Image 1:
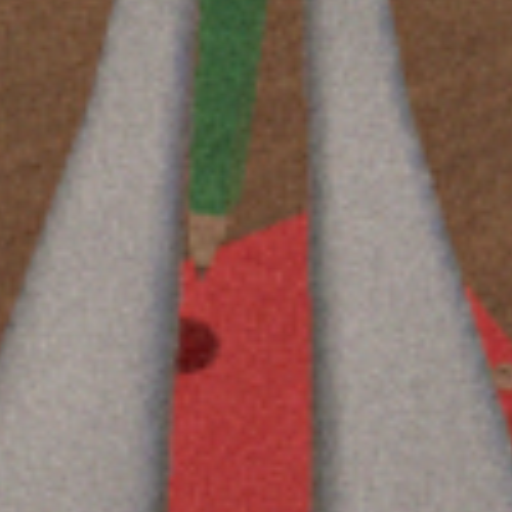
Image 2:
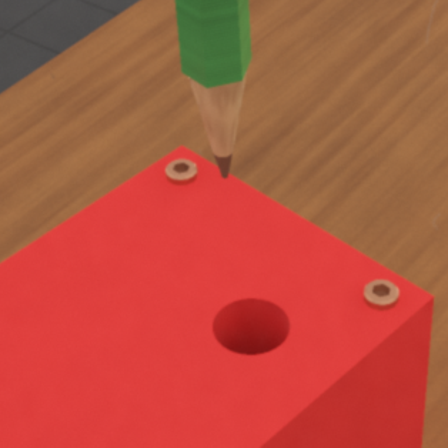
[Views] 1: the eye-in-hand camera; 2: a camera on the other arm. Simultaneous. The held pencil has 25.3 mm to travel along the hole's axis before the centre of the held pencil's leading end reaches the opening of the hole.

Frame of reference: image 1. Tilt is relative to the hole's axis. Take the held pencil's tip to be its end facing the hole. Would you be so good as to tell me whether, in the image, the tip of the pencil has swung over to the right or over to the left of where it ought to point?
It has swung 3° over to the left.

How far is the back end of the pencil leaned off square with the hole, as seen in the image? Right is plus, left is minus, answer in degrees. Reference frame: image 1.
3°
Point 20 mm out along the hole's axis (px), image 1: (186, 278)
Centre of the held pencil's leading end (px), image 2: (224, 176)

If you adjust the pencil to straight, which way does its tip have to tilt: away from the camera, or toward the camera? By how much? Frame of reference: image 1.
Away from the camera, 4 degrees

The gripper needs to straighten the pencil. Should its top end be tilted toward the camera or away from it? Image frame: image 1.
toward
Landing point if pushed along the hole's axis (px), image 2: (228, 311)
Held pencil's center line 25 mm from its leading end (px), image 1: (212, 168)

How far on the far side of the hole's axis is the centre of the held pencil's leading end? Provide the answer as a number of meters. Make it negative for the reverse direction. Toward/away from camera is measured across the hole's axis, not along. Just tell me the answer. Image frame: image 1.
-0.0038
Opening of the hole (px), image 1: (185, 345)
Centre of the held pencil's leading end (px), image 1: (200, 279)
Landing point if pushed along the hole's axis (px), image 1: (198, 364)
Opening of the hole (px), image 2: (251, 326)
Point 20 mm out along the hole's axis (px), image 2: (249, 220)
